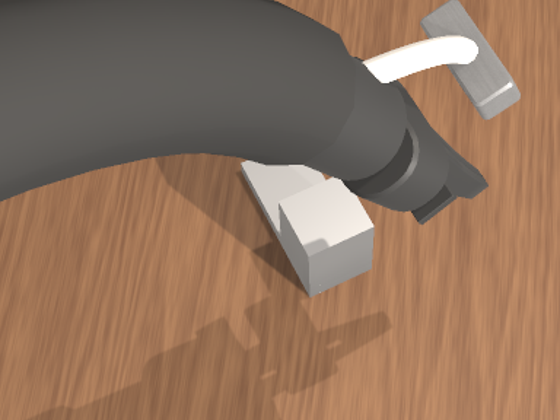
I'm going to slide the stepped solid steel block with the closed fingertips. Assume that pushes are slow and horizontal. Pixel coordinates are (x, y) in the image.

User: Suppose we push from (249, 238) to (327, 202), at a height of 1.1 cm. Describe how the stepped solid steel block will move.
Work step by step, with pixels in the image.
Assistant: In the image, it goes mostly right.
The center of mass is at (318, 225). Projected to the push's height, it's at (318, 236).
The push's line passes above the center of mass.
Pushing right, above the center of mass, turns it clockwise.
Answer: It slides, and turns clockwise by about 45° (seen from above).
